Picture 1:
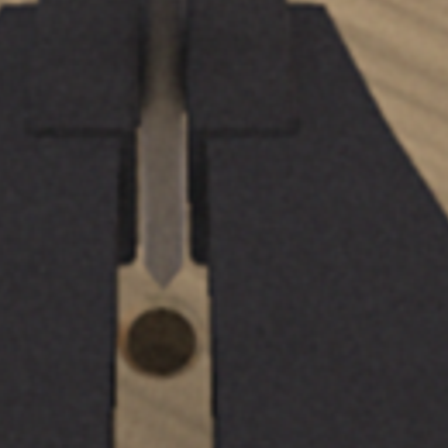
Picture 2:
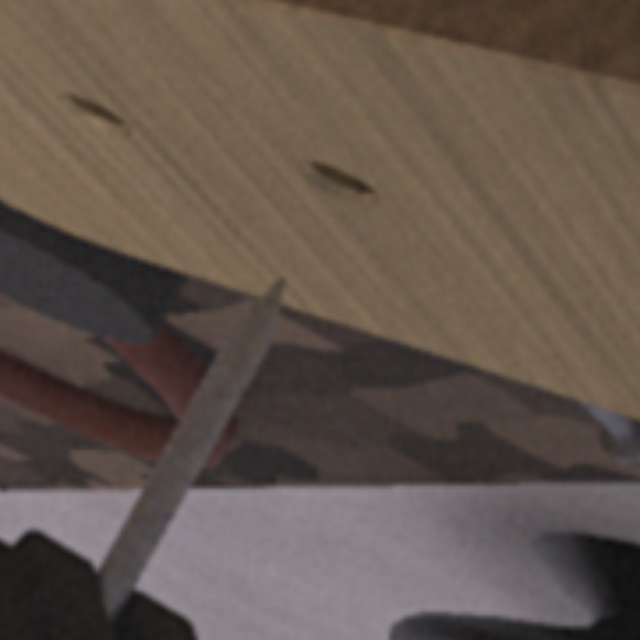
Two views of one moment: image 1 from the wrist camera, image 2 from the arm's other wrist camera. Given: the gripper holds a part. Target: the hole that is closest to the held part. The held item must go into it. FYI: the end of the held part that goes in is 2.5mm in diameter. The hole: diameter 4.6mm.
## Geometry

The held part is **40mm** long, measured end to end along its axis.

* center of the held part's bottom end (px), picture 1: (163, 287)
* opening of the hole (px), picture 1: (161, 337)
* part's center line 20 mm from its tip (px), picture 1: (162, 129)
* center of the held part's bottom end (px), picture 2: (283, 279)
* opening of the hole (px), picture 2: (339, 183)
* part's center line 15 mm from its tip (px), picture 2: (168, 485)
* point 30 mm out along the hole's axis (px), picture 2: (108, 595)
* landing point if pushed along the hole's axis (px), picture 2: (337, 182)
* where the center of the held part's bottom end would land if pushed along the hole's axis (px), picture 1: (163, 336)
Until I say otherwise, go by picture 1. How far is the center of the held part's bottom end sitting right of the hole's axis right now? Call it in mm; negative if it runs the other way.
0.1
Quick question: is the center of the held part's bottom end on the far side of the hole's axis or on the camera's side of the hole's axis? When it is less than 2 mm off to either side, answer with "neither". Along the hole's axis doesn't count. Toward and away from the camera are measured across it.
neither
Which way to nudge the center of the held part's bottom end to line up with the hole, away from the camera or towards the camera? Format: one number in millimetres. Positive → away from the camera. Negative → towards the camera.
0.0
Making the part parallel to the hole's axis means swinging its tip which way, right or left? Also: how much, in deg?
0.1 degrees left
